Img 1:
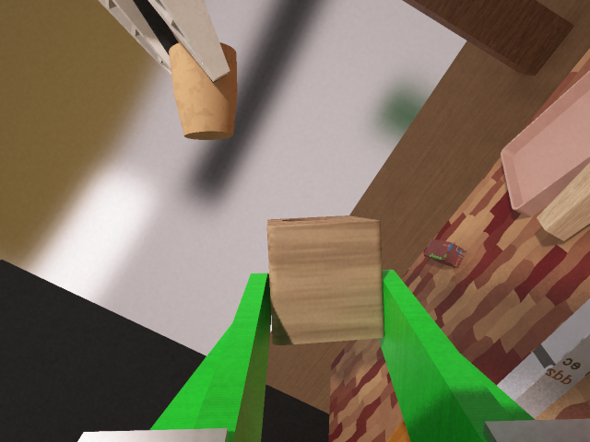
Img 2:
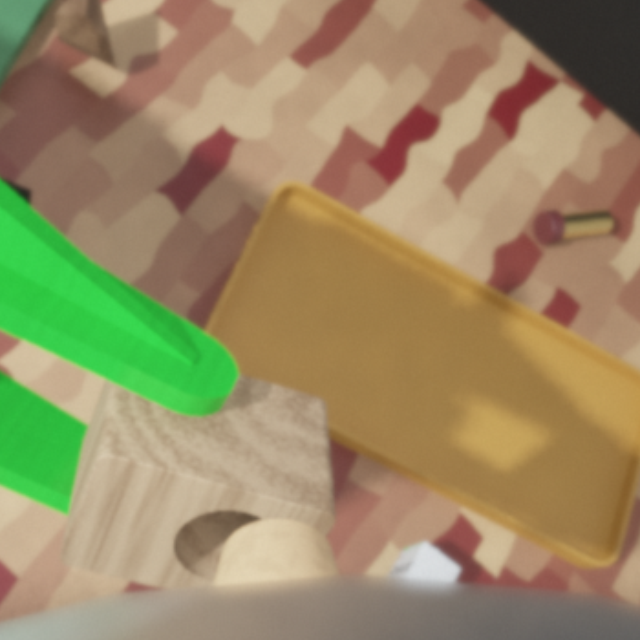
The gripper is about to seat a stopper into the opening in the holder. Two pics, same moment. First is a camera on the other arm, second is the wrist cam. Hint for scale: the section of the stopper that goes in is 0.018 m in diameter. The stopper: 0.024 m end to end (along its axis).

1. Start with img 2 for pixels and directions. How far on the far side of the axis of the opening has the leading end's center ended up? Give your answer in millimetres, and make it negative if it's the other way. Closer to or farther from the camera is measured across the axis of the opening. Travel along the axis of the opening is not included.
-28.8

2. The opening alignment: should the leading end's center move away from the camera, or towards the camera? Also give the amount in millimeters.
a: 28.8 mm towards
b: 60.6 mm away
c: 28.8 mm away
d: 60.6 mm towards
c
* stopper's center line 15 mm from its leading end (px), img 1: (205, 84)

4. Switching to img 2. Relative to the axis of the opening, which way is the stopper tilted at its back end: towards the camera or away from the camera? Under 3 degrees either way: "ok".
ok
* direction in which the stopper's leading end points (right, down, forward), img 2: [0.00, -0.64, 0.77]
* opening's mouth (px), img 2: (228, 547)

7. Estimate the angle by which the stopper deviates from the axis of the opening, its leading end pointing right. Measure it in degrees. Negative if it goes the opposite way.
0
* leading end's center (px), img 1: (209, 135)
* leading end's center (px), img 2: (277, 557)
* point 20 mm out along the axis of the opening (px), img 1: (308, 154)

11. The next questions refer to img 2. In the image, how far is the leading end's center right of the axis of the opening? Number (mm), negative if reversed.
+7.1

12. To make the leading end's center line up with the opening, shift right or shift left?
left
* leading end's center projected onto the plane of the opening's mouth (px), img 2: (274, 420)
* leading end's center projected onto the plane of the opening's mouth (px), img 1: (213, 224)
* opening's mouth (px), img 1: (311, 219)

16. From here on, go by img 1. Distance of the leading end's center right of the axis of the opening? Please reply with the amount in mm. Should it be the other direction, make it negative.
-29.5

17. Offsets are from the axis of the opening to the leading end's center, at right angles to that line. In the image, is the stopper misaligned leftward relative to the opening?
Yes

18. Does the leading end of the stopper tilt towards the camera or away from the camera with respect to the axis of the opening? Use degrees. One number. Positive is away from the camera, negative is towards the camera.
0

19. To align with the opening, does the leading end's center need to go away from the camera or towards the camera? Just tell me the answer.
away

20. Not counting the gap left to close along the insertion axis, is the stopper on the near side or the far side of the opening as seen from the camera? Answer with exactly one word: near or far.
near
